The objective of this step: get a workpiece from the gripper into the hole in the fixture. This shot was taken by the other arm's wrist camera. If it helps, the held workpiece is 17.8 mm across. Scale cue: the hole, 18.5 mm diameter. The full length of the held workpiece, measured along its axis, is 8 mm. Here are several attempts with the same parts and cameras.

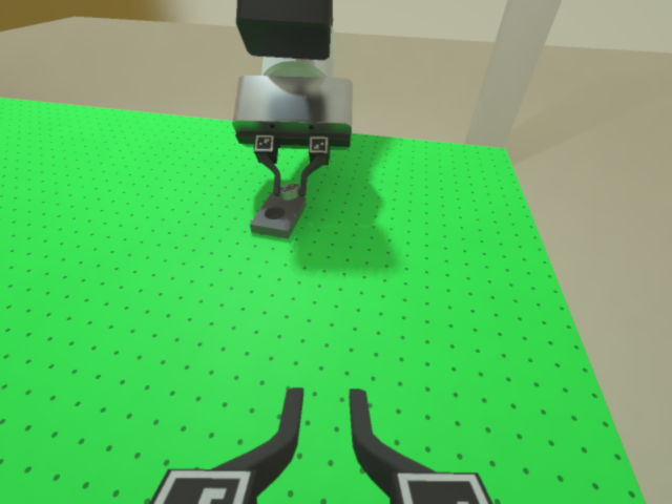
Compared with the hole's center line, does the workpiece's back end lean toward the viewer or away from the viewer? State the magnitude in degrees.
12° away
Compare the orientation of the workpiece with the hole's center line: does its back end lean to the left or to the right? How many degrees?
13° left
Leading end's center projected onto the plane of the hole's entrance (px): (292, 208)

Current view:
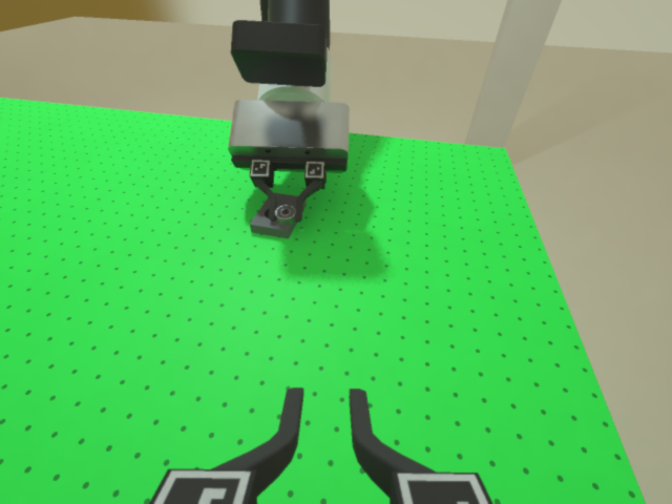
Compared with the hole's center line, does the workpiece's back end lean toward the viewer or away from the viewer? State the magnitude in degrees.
7° toward
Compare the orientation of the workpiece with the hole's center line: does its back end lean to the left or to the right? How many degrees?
2° left
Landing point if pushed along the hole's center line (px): (286, 219)

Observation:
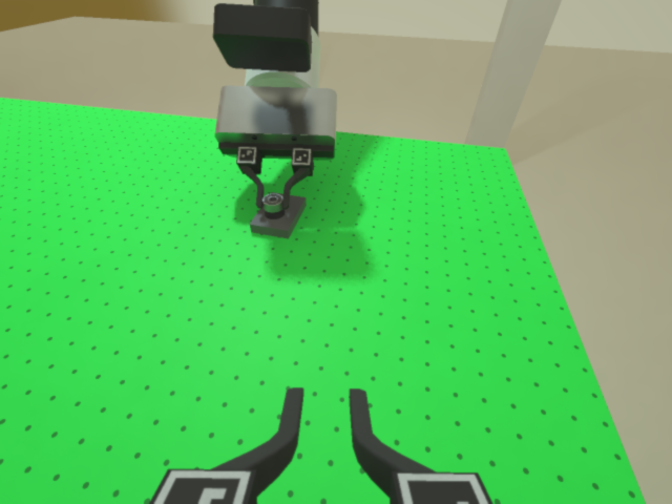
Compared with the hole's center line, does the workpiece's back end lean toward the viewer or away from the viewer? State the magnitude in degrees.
0°
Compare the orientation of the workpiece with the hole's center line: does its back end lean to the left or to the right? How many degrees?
0°
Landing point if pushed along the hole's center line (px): (274, 213)

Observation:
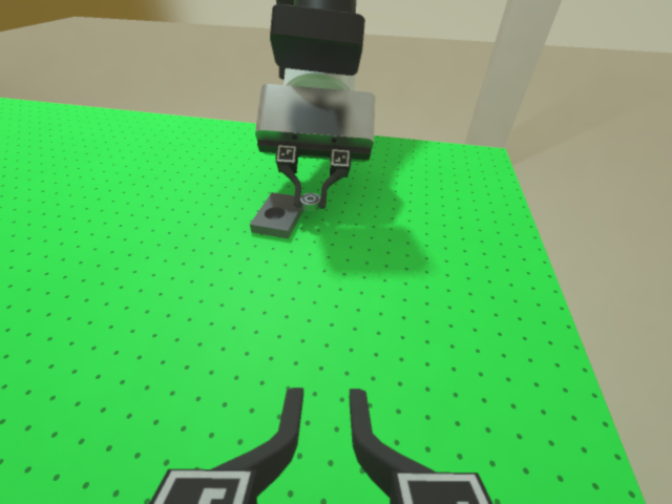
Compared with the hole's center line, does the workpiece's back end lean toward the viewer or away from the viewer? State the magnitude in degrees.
0°
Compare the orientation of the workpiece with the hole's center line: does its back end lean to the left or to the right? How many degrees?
0°
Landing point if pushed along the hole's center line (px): (310, 211)

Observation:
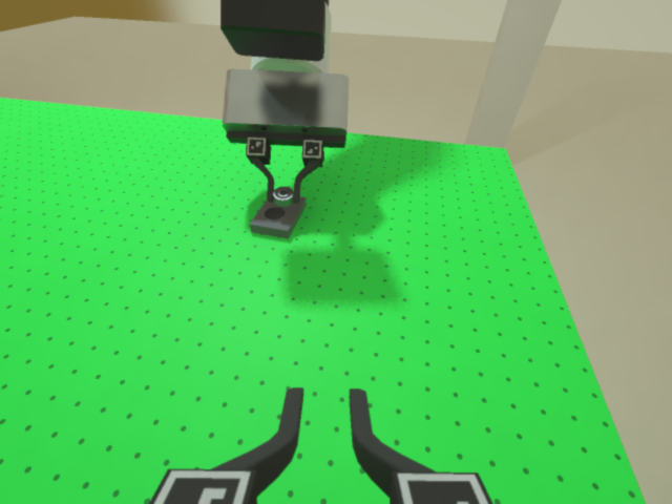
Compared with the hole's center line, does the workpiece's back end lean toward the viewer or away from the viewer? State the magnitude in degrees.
9° toward
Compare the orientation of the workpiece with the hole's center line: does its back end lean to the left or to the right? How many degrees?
1° left
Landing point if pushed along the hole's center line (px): (285, 210)

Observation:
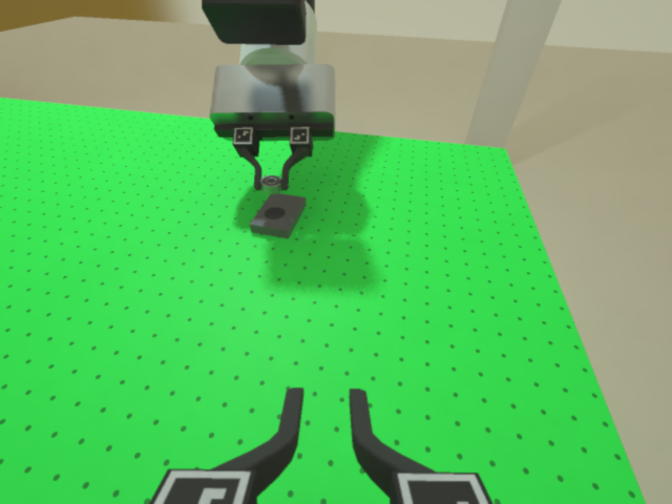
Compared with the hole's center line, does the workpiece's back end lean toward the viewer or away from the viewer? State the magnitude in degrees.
1° toward
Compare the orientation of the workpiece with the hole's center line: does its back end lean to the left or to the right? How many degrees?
4° right
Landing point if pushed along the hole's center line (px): (275, 211)

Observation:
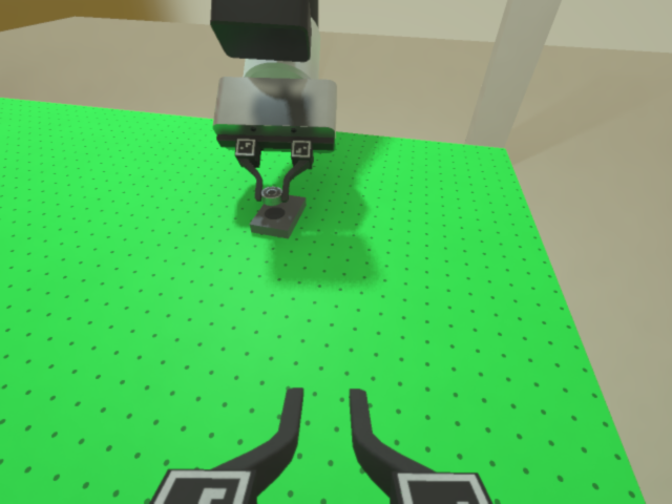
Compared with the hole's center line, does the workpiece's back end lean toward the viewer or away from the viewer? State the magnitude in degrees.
0°
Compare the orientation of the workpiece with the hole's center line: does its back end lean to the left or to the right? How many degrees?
0°
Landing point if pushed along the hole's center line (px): (274, 213)

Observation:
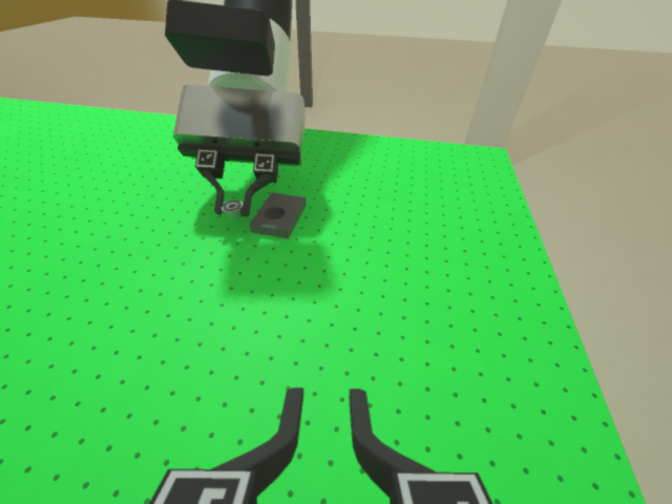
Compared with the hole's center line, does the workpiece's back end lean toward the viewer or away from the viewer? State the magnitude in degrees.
3° away
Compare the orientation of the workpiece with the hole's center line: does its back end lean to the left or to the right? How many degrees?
5° left
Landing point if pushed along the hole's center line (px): (236, 221)
